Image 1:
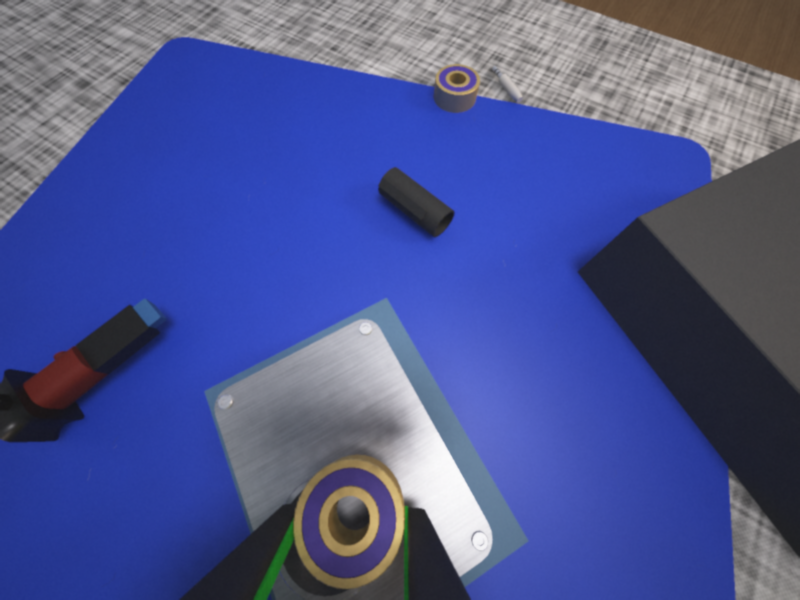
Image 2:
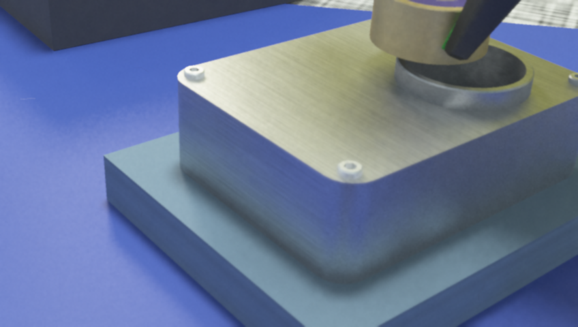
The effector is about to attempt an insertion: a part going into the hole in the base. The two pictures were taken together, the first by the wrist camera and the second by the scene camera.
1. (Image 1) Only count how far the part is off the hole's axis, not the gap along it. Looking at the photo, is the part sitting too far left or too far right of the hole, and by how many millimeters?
Too far right, 8.9 mm
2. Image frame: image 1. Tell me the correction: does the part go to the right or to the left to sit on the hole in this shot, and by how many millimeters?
To the left, 8.9 millimeters
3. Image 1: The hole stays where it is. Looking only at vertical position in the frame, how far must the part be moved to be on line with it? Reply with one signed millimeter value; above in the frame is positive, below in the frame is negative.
-8.1 mm
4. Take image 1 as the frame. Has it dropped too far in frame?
No
